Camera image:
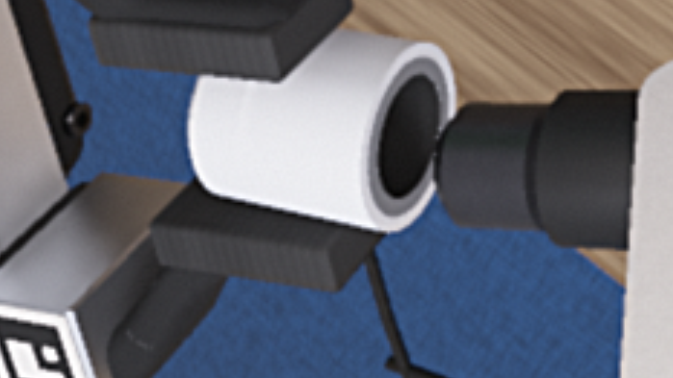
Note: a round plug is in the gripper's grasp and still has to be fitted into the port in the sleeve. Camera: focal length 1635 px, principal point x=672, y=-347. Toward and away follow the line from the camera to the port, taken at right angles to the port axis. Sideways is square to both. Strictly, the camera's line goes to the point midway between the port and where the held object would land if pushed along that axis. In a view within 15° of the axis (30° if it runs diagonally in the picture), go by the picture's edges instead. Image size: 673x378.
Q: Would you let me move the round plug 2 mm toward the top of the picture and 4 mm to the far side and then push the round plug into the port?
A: No. Tilt the round plug's rear end 8° toward the bottom of the picture, pivoting on its tip. Then make that move, and slide it straight in.
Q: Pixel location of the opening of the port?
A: x=409, y=135
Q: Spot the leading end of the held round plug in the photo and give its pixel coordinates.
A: x=452, y=163
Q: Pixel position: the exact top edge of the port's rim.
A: x=424, y=74
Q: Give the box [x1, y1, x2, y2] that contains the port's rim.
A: [377, 73, 440, 199]
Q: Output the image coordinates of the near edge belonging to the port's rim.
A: x=380, y=129
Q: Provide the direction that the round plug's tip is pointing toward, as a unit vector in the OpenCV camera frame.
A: [-0.94, 0.08, 0.33]
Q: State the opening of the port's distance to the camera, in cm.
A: 20.2 cm
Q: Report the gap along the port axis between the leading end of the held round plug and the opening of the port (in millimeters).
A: 8
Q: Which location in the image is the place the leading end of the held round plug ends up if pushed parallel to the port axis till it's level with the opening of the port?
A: x=390, y=150
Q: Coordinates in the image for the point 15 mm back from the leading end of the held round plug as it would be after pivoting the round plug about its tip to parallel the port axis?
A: x=573, y=188
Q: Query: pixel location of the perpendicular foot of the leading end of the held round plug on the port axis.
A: x=471, y=148
